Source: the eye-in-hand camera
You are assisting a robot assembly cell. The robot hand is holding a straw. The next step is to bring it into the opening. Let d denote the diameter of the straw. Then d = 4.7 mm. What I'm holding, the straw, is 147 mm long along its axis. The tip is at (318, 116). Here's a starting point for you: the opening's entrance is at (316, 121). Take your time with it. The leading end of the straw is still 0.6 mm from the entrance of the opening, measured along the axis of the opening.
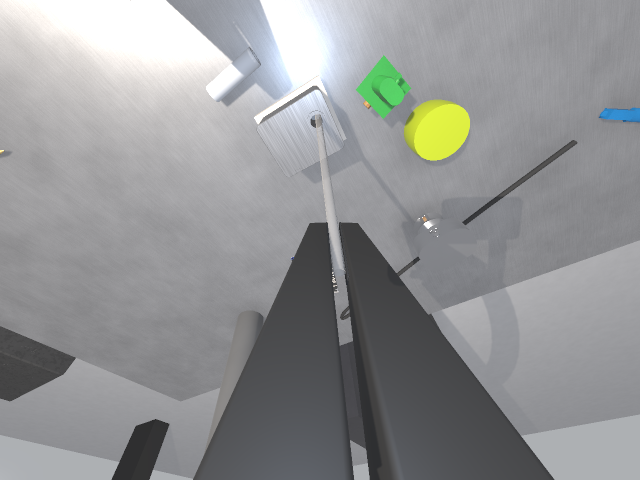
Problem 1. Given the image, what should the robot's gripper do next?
Tilt the straw's tail end 10.4° toward the top of the picture, pivoting on its tip. Shift the straw 3.5 mm toward the bottom of the picture. Then slide it straight in.
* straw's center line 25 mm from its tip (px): (319, 130)
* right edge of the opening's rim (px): (322, 121)
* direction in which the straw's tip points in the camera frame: [-0.02, -0.72, 0.69]
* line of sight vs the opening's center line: 11.2°
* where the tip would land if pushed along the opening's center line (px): (317, 116)
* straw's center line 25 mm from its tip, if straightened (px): (319, 123)
